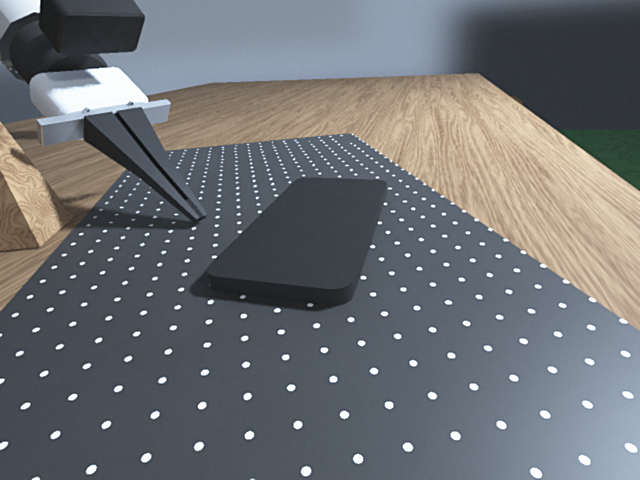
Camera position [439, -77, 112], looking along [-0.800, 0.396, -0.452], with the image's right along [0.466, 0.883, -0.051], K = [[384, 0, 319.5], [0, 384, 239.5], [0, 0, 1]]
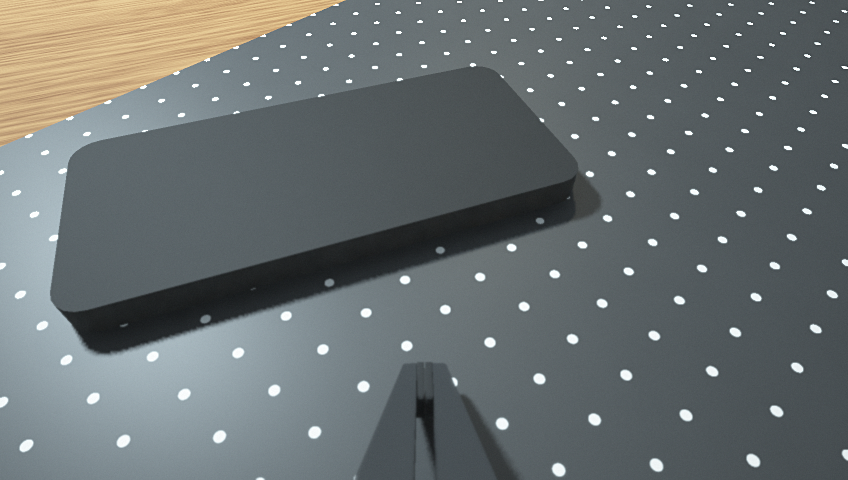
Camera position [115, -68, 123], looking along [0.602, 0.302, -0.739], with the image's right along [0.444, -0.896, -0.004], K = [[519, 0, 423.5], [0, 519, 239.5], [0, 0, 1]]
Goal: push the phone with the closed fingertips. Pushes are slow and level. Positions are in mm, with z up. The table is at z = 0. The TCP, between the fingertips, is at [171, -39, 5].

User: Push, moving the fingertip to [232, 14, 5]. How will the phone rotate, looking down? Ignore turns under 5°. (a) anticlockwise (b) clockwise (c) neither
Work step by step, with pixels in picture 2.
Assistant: The push goes from [424, 370] to [366, 170].
In picture 2, it goes mostly up.
The center of mass is at [323, 171].
The push's line passes right of the center of mass.
Pushing up, right of the center of mass, turns it counterclockwise.
Answer: a
